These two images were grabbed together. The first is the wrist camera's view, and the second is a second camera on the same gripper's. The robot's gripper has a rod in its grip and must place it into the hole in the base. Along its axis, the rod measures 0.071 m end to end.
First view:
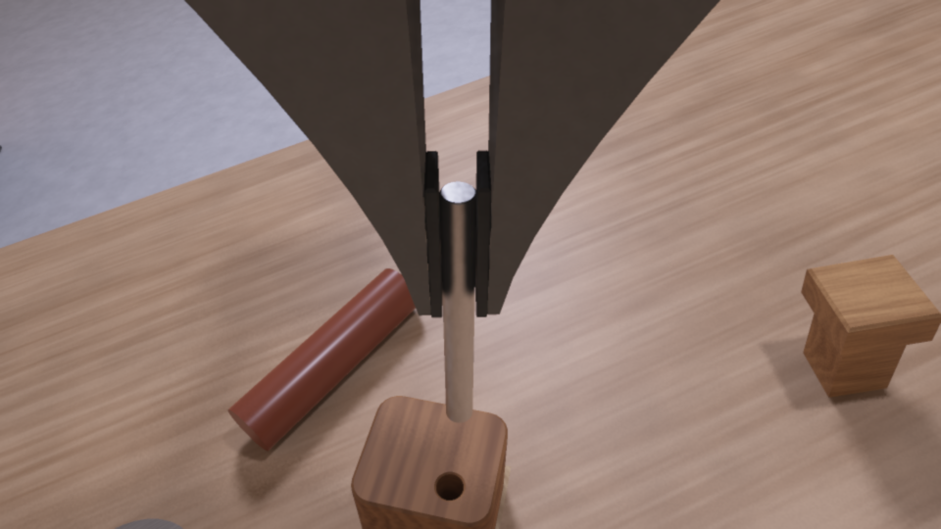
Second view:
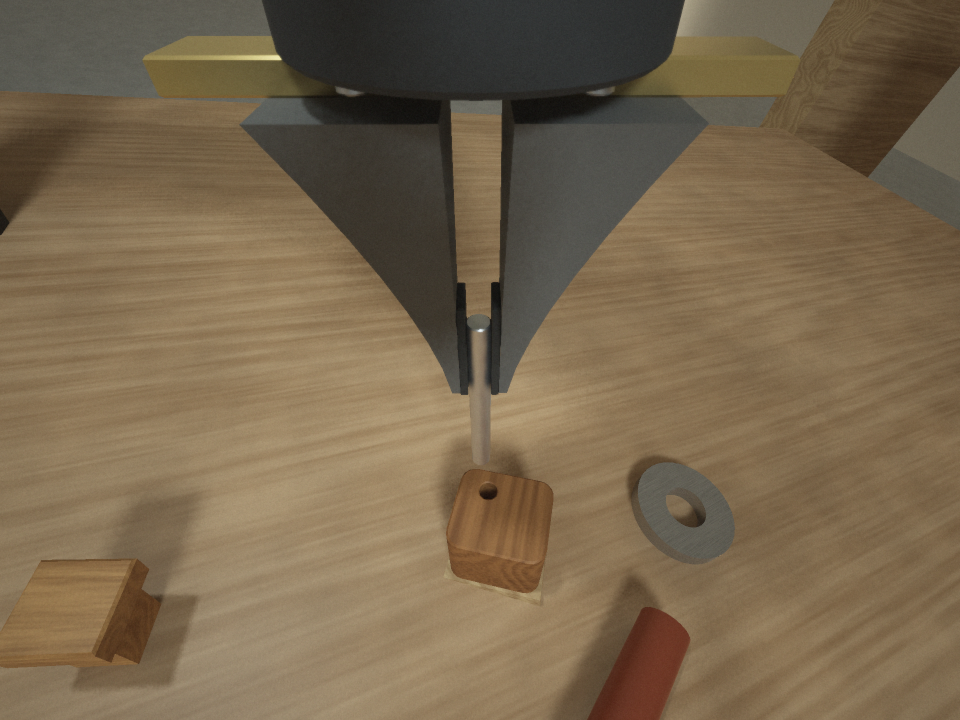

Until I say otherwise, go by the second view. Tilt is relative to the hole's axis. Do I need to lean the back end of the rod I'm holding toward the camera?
No.

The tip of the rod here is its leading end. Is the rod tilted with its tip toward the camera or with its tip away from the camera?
It's tilted 2.4° with its tip away from the camera.

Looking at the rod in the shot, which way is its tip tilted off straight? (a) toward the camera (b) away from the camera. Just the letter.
b

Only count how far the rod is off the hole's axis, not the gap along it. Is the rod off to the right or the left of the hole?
It's off to the left.

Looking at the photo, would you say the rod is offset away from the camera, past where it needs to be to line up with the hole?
No

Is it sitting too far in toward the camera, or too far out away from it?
Too far in toward the camera
